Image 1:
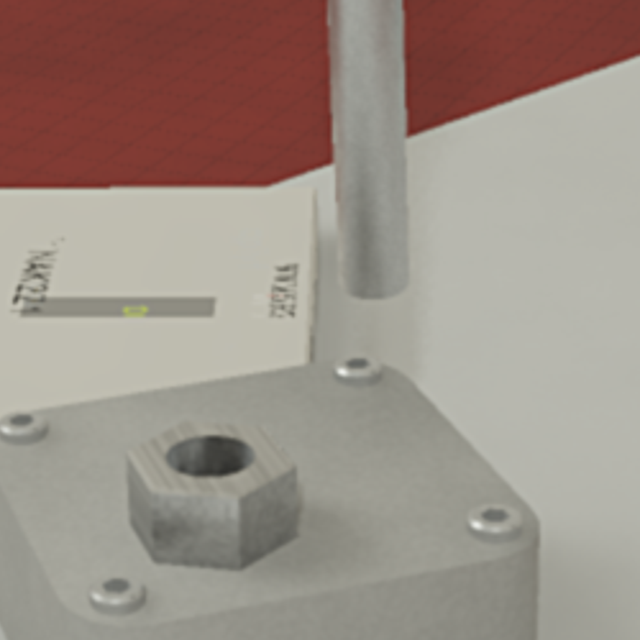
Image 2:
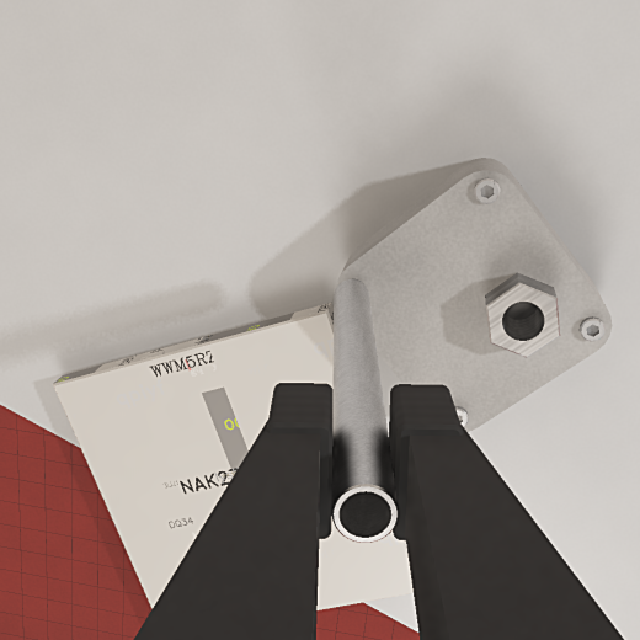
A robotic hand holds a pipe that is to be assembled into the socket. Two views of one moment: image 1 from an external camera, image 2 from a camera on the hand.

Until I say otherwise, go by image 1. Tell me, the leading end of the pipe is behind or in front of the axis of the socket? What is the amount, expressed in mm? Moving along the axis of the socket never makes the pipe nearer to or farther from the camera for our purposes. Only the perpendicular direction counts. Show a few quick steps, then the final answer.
Image 1: tip at x=374, y=281, socket at x=210, y=456
Image 2: tip at x=351, y=296, socket at x=523, y=321
Let g be the gap along the axis, d the offset away from image 1's camera, and s the offset to the right in image 1
s ≈ 18.4 mm
In image 1 it looks 19.8 mm out along the axis: 0.88 g + 0.47 d - 0.02 s = 19.8
In image 2 it looks -36.2 mm across the axis (right is positive): -1.0 d - 0.09 s = -36.2
Solving: g = 4.5 mm, d = 34.5 mm
Final answer: 34.5 mm behind

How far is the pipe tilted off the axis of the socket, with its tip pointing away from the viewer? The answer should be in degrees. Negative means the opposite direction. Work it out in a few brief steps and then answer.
Tip at x=374, y=281
30 mm back along its center line: x=366, y=50
If it were straight, that would be at x=373, y=35
The difference has a component of 11.9 px toward the viewer
At about 2.86 px/mm, that's 11.9 / 2.86 = 4.2 mm
Its rear end leans asin(4.2 / 30) = 8° that way, so its tip points away from the viewer
Final answer: 8

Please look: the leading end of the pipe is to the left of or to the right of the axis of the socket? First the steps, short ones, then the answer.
Tip at x=374, y=281, socket at x=210, y=456
Gap along the axis ≈ 4.4 mm
Pushed straight in, it lands at x=374, y=315
Its miss has a component of 166.2 px to the right
Scale that way ≈ 9.04 px/mm
Offset = 166.2 / 9.04 = 18.4 mm
Final answer: Right

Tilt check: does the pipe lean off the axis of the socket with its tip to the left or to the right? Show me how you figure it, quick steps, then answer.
Tip at x=374, y=281
30 mm back along its center line: x=366, y=50
If it were straight, that would be at x=373, y=35
The difference has a component of 8.6 px to the left
At about 9.07 px/mm, that's 8.6 / 9.07 = 0.9 mm
Its rear end leans asin(0.9 / 30) = 2° that way, so its tip points to the right
Final answer: Right
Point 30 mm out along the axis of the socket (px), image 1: x=201, y=190
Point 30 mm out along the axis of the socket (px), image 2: x=533, y=369
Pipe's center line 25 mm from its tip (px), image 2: x=353, y=330
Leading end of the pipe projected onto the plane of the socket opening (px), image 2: x=353, y=291

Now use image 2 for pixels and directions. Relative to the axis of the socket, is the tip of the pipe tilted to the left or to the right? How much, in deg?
8° left

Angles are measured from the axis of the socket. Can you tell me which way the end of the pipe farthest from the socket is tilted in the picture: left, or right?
Right
